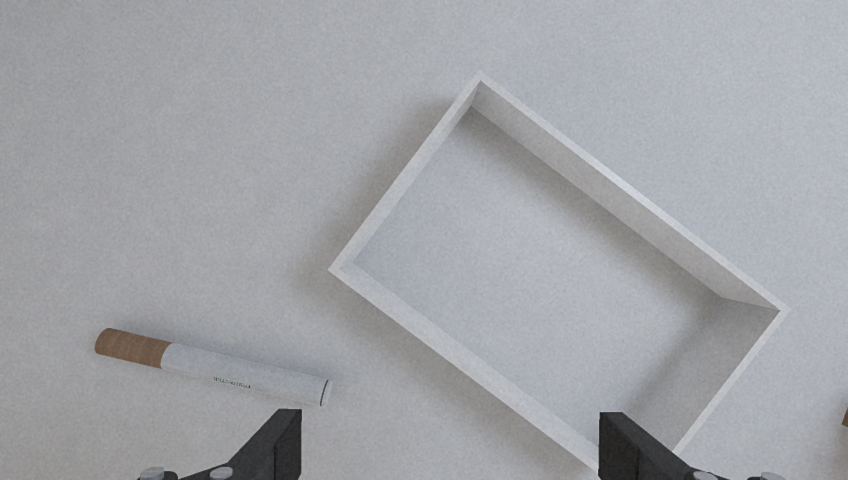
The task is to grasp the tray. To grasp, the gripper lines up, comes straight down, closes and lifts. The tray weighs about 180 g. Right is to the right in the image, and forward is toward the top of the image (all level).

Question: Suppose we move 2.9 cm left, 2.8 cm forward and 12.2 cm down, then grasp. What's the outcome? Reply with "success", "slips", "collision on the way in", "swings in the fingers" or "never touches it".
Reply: success
